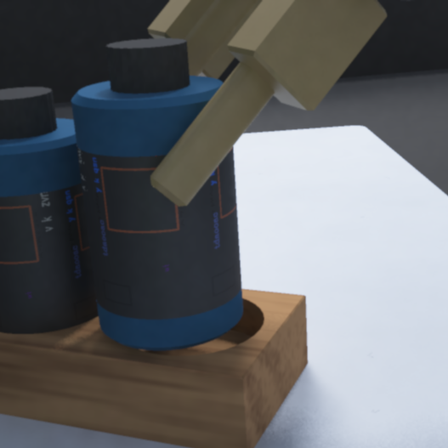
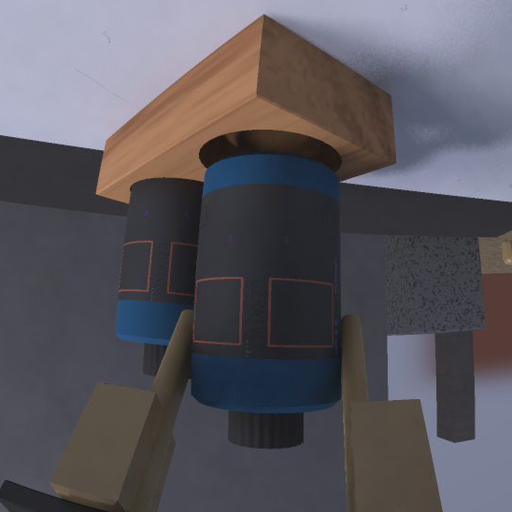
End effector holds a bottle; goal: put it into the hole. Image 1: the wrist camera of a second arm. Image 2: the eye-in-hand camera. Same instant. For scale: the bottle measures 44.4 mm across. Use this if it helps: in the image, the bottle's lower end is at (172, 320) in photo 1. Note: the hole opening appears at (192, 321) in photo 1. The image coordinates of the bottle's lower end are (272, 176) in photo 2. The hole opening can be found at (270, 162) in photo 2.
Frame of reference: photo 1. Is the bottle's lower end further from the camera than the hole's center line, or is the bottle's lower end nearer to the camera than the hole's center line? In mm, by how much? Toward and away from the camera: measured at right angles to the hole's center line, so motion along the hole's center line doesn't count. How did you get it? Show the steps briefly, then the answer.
Photo 1: leading end at (172, 320), hole at (192, 321)
Photo 2: leading end at (272, 176), hole at (270, 162)
Let g be the gap along the axis, d the offset away from photo 1's camera, and s the offset to the right in photo 1
s ≈ -6.1 mm
In photo 1 it looks 1.0 mm out along the axis: 0.9 g + 0.43 d + 0.01 s = 1.0
In photo 2 it looks 1.0 mm across the axis (right is positive): -0.98 d + 0.2 s = 1.0
Solving: g = 2.3 mm, d = -2.3 mm
So: 2.3 mm nearer
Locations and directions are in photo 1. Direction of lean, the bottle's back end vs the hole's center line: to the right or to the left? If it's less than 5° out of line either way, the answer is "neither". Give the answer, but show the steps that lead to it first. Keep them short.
Leading end at (172, 320)
50 mm back along its center line: (157, 164)
If it were straight, that would be at (157, 164)
The difference has a component of 0.0 px to the right
At about 3.47 px/mm, that's 0.0 / 3.47 = 0.0 mm
Its back end leans asin(0.0 / 50) = 0° that way
So: neither
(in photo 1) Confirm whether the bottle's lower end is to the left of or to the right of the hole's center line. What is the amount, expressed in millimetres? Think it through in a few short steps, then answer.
Leading end at (172, 320), hole at (192, 321)
Gap along the axis ≈ 2.2 mm
Pushed straight in, it lands at (173, 326)
Its miss has a component of 19.7 px to the left
Scale that way ≈ 3.2 px/mm
Offset = 19.7 / 3.2 = 6.2 mm
So: 6.2 mm left
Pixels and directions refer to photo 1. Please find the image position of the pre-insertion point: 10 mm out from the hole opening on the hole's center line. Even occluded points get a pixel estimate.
(189, 292)
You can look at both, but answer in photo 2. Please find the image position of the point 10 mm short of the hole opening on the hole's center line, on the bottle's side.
(268, 191)
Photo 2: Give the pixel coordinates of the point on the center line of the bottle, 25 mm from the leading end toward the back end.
(269, 250)
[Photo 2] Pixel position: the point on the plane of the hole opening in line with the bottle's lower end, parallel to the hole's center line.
(272, 170)
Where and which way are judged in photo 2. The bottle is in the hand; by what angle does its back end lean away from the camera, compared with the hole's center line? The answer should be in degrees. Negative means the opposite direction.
0
